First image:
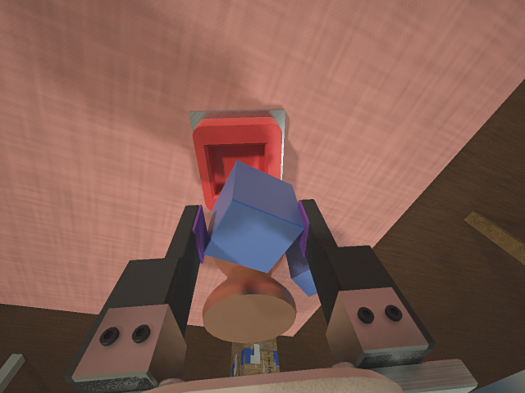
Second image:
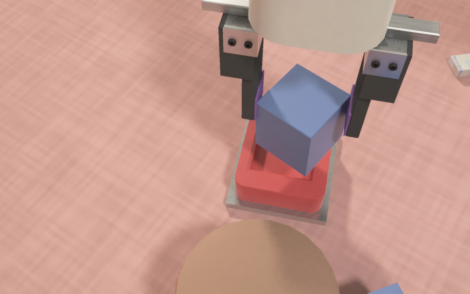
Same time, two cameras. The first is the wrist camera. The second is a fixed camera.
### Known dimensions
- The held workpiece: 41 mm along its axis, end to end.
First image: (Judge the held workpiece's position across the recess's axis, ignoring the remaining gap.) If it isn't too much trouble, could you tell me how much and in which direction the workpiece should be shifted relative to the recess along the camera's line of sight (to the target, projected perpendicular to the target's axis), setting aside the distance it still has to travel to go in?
6 mm toward the camera

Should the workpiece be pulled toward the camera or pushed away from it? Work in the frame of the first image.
pulled

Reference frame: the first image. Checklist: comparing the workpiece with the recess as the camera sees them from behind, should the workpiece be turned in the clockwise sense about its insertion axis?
No

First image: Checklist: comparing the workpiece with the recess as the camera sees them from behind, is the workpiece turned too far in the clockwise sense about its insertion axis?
Yes

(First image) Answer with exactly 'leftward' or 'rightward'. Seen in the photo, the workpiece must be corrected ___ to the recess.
leftward

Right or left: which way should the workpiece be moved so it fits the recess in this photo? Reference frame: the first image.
left

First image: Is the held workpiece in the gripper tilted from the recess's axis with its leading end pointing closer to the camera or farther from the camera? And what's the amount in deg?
Closer, 1°

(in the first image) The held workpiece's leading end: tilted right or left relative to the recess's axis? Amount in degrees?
Right, 1°

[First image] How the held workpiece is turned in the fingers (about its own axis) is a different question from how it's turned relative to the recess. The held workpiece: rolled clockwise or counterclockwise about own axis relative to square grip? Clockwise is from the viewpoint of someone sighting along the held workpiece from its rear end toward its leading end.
Clockwise
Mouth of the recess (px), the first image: [238, 172]
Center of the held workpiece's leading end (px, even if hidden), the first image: [251, 195]
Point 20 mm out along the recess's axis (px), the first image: [237, 186]
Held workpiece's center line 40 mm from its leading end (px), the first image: [252, 240]
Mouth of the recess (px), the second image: [284, 148]
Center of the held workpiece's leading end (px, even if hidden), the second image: [298, 139]
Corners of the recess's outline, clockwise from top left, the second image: [261, 120], [317, 129], [309, 178], [249, 167]
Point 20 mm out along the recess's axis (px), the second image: [286, 130]
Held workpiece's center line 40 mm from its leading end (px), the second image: [303, 99]
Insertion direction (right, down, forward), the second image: [0.01, 0.56, 0.83]
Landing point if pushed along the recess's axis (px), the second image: [295, 158]
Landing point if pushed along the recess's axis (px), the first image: [251, 180]
